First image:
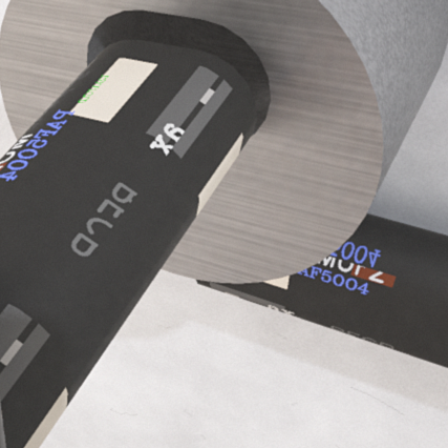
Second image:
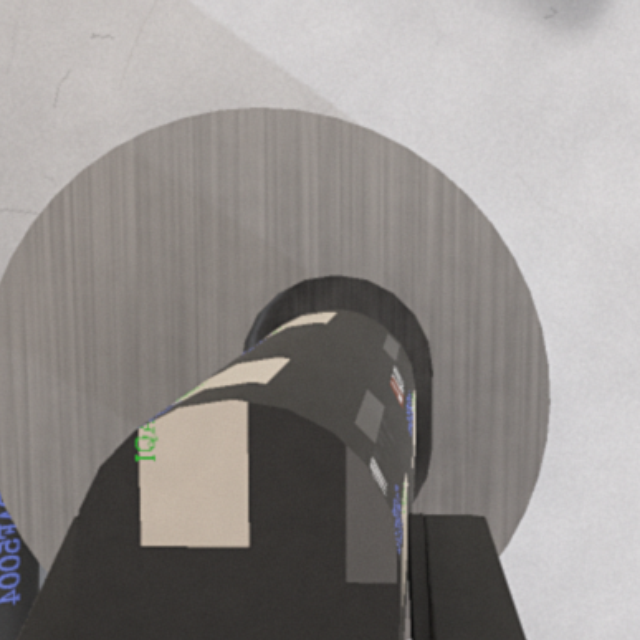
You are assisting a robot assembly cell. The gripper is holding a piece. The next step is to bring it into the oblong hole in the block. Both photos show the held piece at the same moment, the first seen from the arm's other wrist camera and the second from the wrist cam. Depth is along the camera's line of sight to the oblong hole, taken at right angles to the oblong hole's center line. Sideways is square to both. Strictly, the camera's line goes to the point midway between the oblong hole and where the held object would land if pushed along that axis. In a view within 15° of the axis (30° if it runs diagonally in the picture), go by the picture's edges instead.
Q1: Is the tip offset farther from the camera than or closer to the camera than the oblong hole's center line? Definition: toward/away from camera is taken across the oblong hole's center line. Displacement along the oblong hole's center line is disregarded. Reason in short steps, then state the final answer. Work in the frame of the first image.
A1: Tip at (170, 99), oblong hole at (173, 80)
Gap along the axis ≈ 6.6 mm
Pushed straight in, it lands at (183, 83)
Its miss has a component of 4.5 px closer to the camera
Scale that way ≈ 3.75 px/mm
Offset = 4.5 / 3.75 = 1.2 mm
Answer: Closer
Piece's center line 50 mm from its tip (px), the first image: (49, 250)
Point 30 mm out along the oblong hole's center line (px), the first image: (108, 160)
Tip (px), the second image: (333, 429)
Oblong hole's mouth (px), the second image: (336, 409)
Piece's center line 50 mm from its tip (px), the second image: (304, 492)
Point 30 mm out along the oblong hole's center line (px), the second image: (323, 438)
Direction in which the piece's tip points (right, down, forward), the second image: [0.06, -0.16, 0.99]
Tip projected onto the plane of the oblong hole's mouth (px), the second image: (335, 423)
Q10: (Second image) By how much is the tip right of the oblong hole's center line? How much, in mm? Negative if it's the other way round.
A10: -0.1
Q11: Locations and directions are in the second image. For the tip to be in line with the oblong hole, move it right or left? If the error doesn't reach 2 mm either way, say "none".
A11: none
